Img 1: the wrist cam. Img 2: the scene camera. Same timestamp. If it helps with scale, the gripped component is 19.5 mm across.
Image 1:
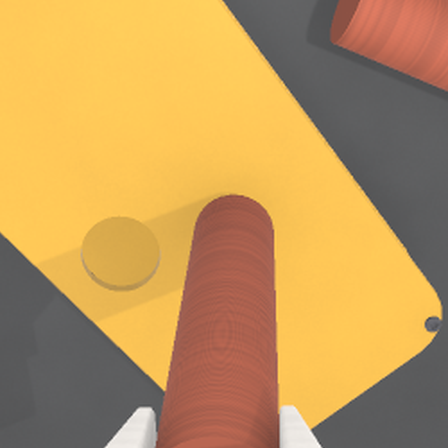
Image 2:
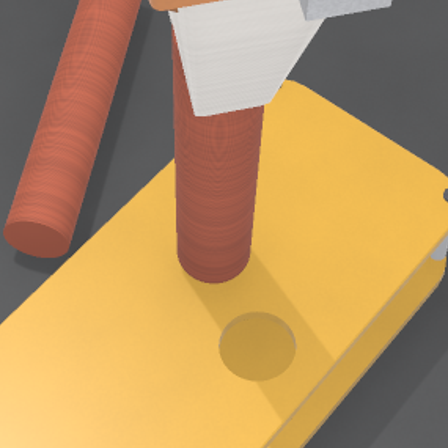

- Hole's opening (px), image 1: (120, 254)
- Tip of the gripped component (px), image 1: (233, 233)
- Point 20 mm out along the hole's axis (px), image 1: (120, 287)
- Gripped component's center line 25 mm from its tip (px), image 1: (230, 275)
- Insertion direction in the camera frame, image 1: [-0.08, -0.56, 0.82]
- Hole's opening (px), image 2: (257, 345)
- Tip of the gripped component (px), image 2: (213, 249)
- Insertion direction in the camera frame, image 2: [-0.02, 0.59, 0.80]
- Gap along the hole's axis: 4 mm
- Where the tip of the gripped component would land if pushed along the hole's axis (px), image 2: (213, 257)
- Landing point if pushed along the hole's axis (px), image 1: (232, 228)

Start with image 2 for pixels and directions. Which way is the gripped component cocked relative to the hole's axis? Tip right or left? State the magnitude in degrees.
2° left

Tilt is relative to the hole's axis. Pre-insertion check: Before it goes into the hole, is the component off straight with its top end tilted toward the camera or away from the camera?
Its top end is tilted 7° toward the camera.

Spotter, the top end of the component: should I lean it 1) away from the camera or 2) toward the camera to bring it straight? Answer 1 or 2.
1

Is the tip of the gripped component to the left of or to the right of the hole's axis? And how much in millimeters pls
11 mm left

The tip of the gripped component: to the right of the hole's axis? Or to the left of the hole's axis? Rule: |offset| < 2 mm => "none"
Left

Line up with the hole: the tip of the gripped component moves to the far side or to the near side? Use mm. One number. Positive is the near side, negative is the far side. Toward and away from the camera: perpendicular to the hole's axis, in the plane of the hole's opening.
26

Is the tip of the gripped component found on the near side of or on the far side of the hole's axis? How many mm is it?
26 mm to the far side
